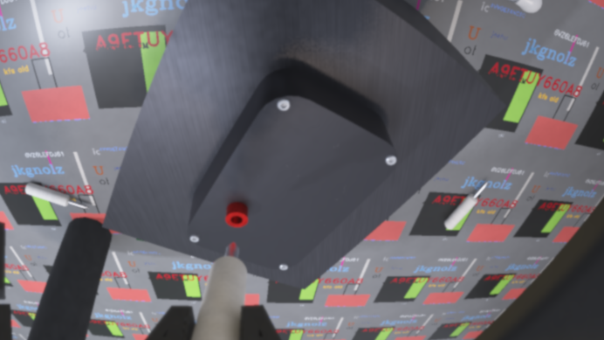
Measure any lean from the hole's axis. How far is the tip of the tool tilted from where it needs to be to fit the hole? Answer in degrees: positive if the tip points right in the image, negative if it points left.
+3°
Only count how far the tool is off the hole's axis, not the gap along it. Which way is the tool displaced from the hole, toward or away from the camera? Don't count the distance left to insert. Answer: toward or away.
toward
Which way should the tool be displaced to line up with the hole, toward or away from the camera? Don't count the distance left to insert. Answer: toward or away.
away
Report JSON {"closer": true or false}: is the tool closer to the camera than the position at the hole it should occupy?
{"closer": true}
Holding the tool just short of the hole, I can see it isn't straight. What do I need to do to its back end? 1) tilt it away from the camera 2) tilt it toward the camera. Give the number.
1
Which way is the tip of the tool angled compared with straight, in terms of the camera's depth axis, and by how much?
Away from the camera, 30°
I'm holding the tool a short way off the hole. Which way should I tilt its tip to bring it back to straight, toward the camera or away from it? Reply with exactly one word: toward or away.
toward
